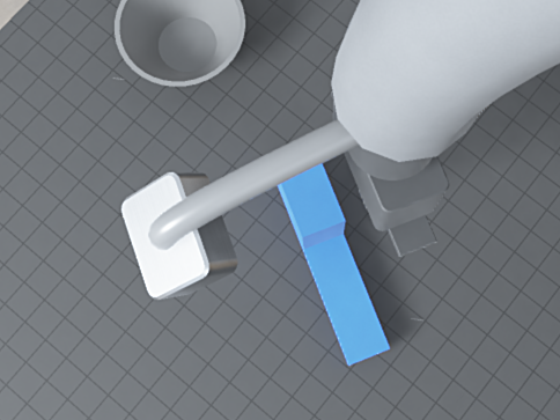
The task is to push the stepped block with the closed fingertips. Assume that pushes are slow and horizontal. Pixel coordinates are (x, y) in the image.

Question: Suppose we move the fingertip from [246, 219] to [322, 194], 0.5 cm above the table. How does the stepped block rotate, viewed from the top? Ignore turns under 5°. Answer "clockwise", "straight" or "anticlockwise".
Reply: clockwise

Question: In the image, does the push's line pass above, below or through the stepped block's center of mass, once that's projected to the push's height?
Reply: Above it

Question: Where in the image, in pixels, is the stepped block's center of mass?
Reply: [318, 226]

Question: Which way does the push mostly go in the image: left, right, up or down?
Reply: right
